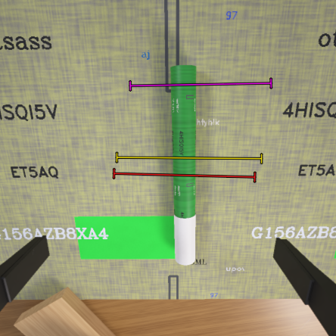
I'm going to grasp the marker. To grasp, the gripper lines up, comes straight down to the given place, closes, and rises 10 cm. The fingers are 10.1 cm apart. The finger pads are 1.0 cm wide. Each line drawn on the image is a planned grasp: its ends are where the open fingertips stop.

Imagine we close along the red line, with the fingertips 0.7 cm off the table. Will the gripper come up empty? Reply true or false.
false
